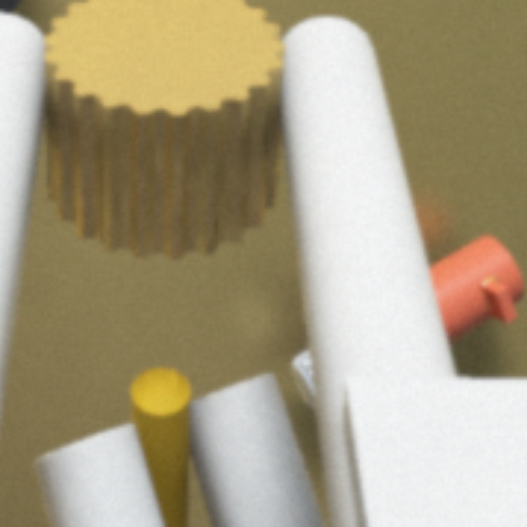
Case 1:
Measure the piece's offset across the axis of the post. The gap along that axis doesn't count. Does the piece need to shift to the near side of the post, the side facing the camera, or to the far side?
near
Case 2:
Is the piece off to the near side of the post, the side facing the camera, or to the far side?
far
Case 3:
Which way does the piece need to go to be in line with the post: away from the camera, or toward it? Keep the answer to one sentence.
It needs to go toward the camera.
